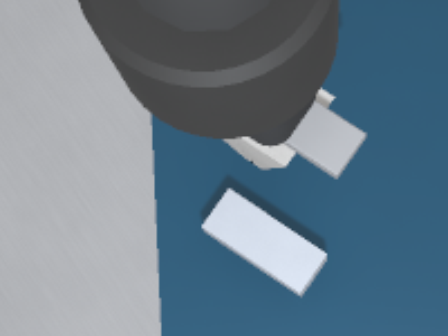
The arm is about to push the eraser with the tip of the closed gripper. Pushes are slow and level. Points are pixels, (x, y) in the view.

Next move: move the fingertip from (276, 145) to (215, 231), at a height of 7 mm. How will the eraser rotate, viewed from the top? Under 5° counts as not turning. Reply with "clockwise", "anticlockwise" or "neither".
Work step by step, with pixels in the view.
In the view, it goes mostly down.
The center of mass is at (265, 243).
The push's line passes left of the center of mass.
Pushing down, left of the center of mass, turns it counterclockwise.
Answer: anticlockwise
